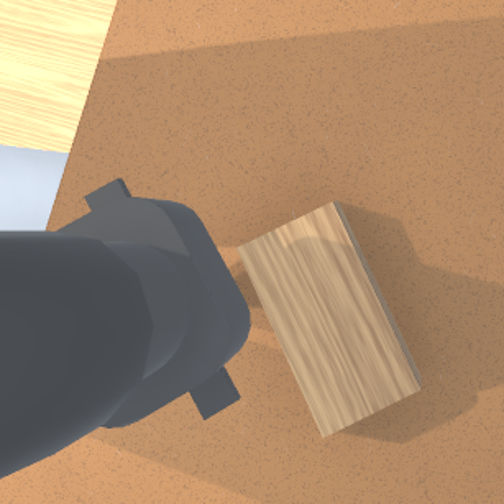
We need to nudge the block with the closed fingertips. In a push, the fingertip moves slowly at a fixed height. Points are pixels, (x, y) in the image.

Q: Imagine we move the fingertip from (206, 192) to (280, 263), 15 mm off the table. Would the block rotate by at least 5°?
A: No
